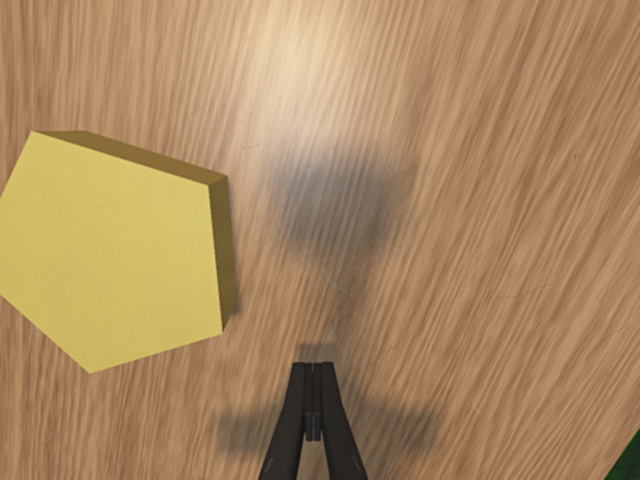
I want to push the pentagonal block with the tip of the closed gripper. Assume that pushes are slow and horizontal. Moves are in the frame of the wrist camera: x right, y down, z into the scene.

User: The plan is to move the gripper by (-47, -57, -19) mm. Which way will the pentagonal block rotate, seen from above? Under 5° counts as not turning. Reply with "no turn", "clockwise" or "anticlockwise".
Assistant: anticlockwise

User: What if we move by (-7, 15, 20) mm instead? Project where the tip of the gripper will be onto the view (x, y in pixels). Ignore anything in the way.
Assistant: (296, 394)
